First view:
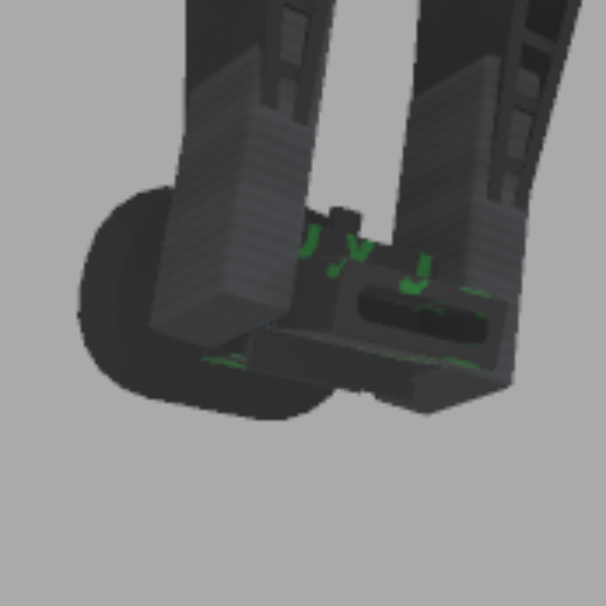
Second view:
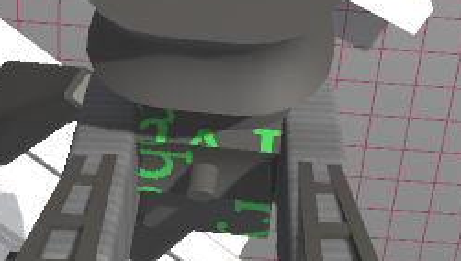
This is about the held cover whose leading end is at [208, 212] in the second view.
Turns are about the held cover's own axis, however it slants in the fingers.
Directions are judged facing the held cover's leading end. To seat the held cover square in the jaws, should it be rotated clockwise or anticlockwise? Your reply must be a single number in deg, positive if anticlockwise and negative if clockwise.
-5

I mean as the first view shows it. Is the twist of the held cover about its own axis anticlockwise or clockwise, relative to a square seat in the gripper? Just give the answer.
Anticlockwise

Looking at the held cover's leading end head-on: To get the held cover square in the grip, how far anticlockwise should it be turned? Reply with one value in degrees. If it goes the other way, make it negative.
-5

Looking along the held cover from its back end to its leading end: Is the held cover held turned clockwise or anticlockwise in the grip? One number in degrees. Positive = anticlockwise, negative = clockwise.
-5
